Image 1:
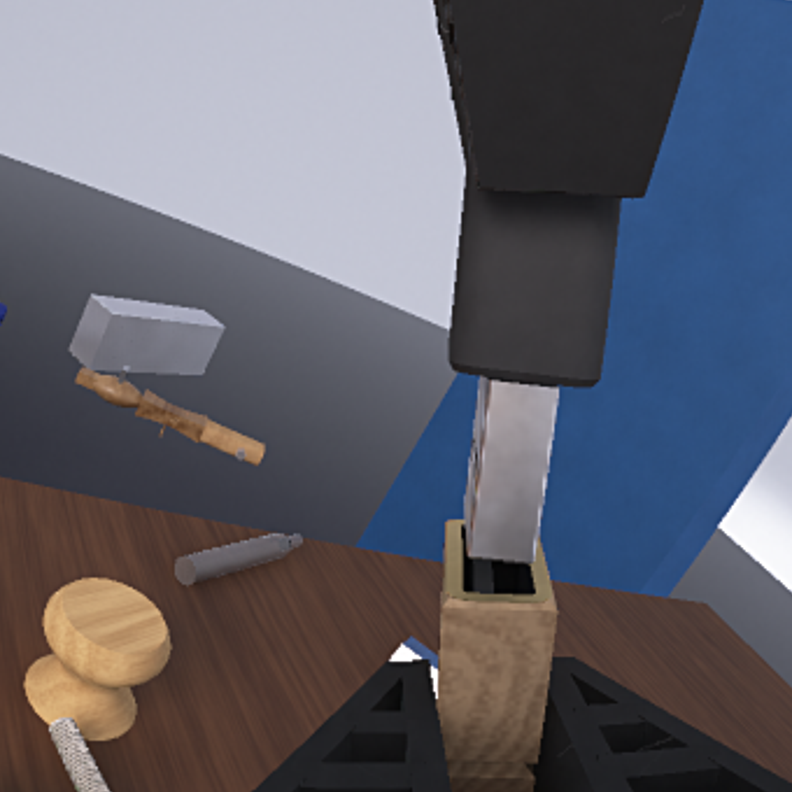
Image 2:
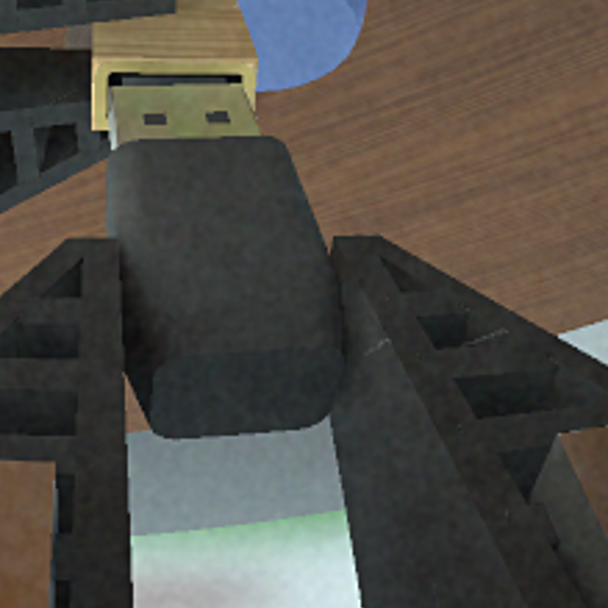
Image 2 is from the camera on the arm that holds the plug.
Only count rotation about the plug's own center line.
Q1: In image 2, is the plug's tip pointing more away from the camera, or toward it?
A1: away
